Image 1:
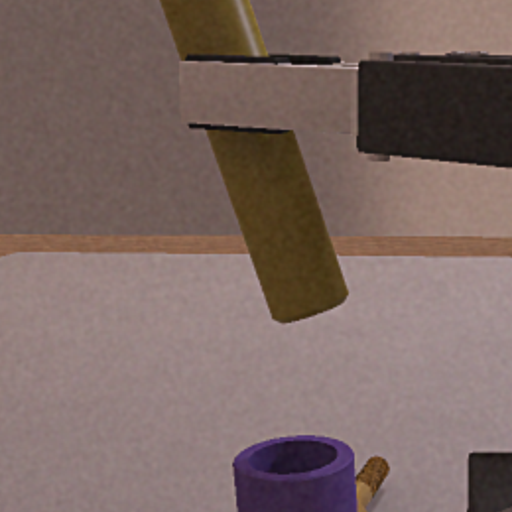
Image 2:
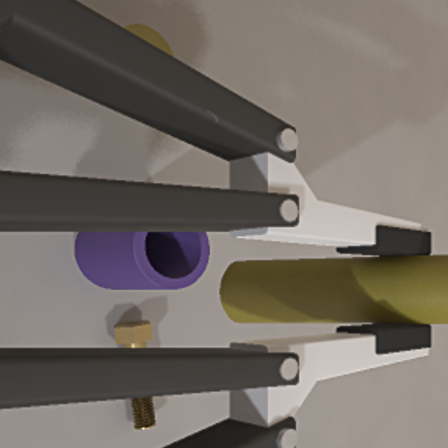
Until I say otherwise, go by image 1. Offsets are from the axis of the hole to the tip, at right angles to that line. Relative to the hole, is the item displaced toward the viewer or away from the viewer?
Away from the viewer
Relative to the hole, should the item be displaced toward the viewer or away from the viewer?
Toward the viewer
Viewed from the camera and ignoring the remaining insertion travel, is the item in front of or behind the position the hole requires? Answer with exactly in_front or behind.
behind
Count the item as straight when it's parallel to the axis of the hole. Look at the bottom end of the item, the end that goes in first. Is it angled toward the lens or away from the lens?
toward
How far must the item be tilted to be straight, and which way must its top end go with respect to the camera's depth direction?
7.4 degrees, top end toward the camera
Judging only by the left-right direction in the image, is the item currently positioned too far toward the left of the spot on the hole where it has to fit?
No
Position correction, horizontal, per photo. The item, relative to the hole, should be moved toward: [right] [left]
Left
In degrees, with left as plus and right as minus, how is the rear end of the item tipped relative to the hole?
+14.8°
